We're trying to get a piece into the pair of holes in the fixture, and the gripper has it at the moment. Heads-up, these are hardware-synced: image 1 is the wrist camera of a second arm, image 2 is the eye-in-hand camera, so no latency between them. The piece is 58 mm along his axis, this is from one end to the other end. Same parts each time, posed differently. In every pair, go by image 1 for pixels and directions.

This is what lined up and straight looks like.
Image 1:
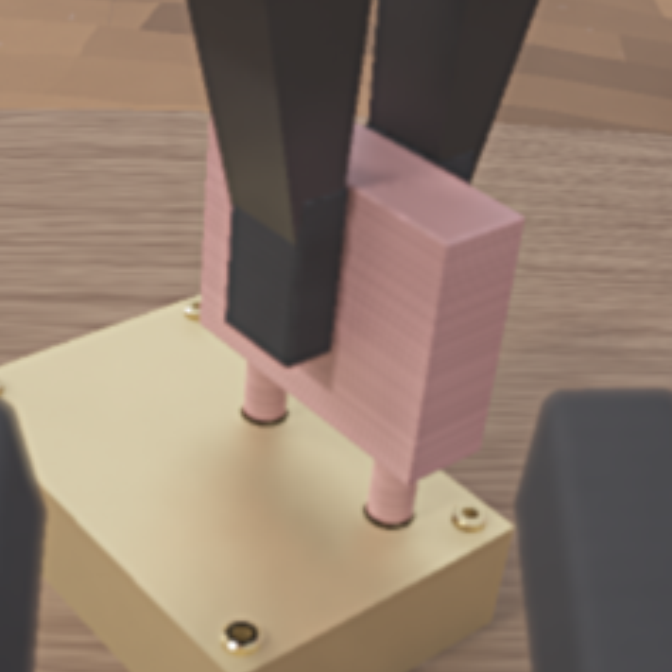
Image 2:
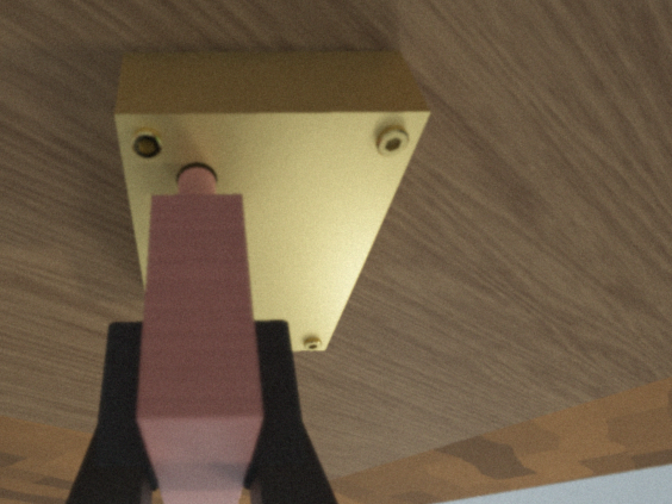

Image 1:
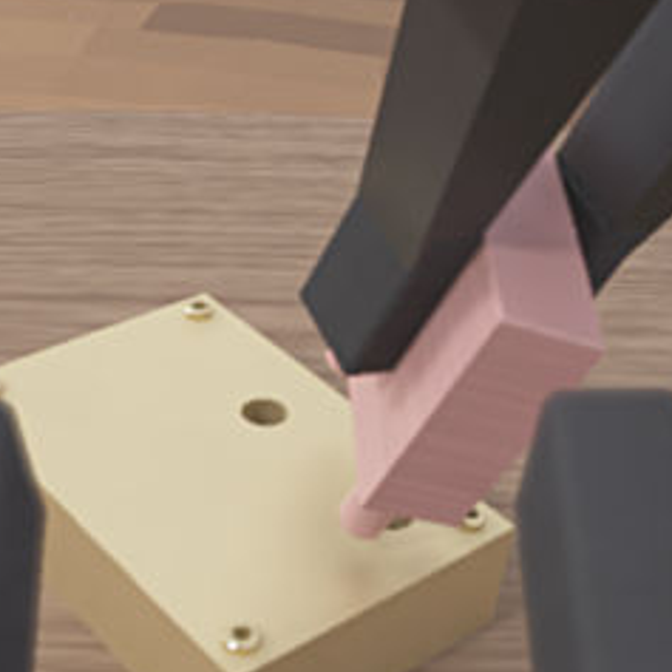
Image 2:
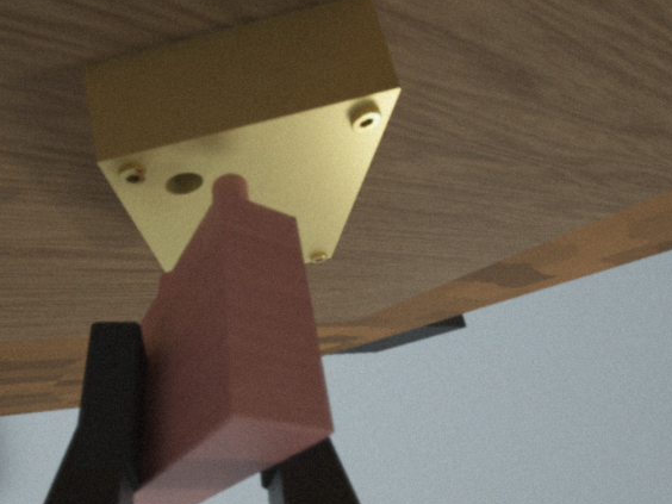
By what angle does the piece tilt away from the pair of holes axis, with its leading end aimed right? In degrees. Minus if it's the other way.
-19

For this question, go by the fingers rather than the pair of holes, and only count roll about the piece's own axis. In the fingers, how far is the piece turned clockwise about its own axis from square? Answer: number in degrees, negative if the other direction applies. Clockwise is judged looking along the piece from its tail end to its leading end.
24
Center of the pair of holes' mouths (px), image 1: (324, 460)
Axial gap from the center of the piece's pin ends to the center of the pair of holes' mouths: 8.8 mm

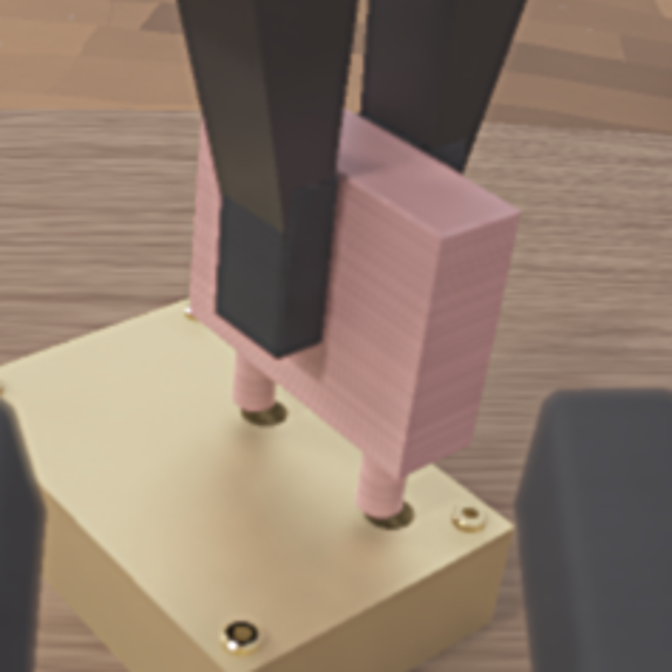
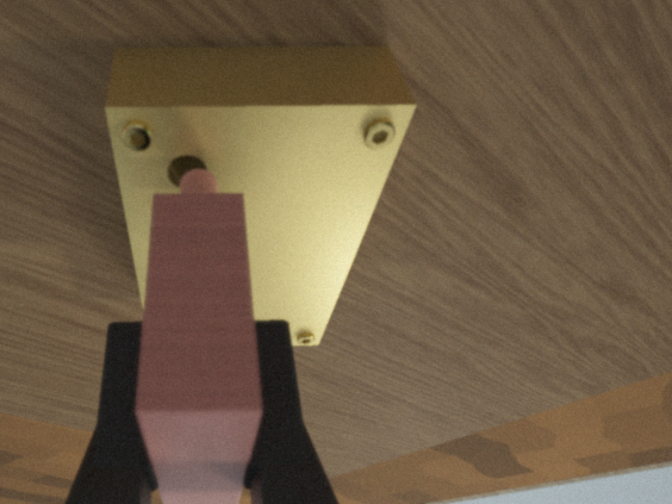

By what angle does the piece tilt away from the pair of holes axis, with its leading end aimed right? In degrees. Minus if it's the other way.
-1

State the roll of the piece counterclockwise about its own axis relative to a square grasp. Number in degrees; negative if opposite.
0
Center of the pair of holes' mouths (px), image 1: (324, 460)
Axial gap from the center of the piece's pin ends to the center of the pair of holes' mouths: 2.9 mm

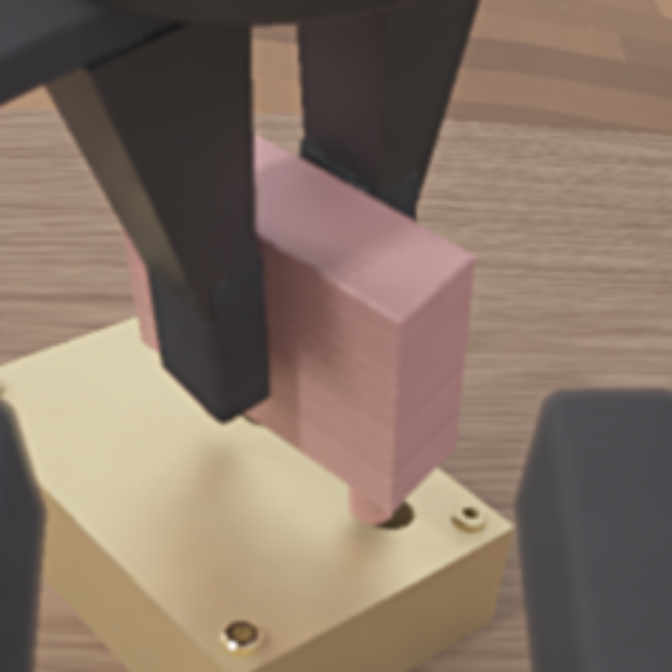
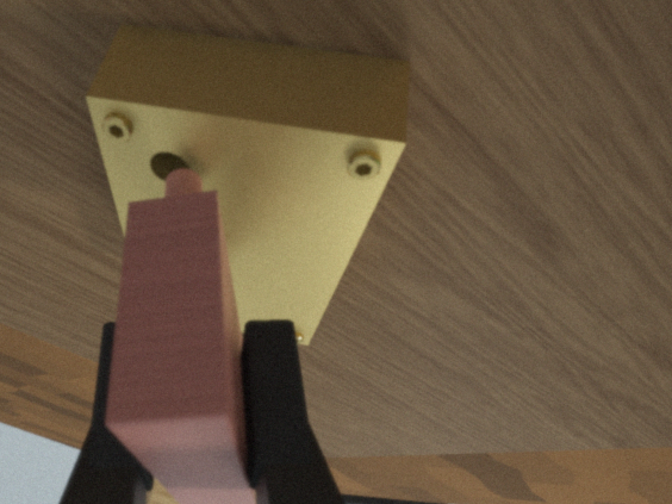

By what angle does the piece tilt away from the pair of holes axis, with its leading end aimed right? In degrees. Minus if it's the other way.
5

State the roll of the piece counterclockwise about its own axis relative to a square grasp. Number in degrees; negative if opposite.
9
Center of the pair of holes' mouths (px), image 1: (324, 460)
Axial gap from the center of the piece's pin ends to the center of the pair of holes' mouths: 3.9 mm

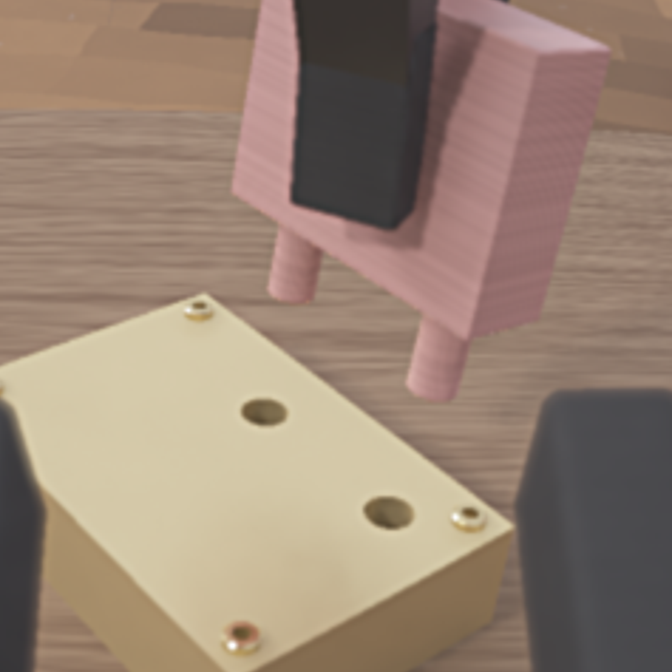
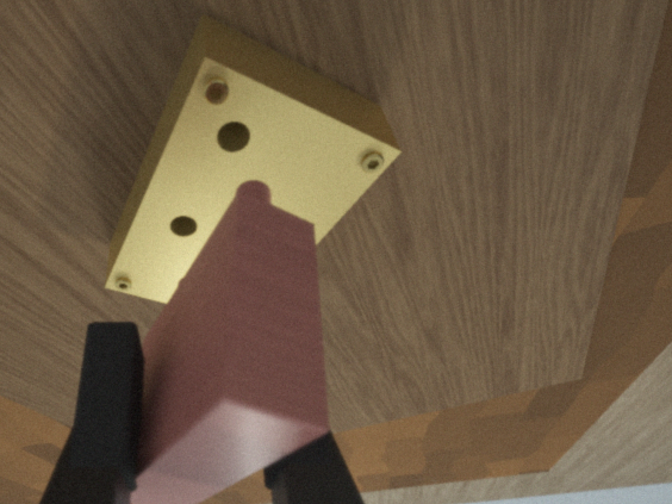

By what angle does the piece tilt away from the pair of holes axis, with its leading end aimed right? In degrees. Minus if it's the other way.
-5

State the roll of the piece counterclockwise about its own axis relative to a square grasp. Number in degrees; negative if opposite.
-25
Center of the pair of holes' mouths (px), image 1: (324, 460)
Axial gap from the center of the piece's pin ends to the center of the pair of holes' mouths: 27.7 mm
